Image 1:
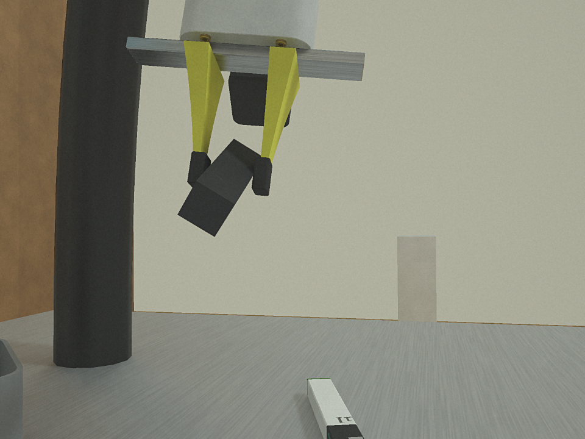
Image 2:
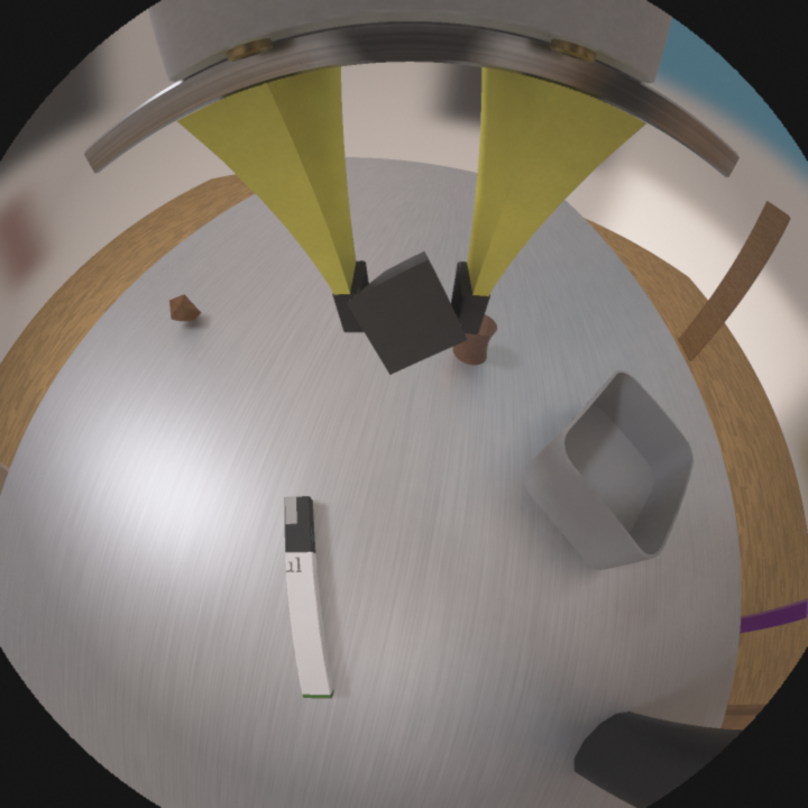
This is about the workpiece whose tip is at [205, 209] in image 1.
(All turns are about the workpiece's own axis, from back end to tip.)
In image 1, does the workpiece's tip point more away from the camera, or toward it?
Toward

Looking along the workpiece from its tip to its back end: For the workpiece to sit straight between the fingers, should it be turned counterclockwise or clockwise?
Counterclockwise

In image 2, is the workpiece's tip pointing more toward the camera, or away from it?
Away
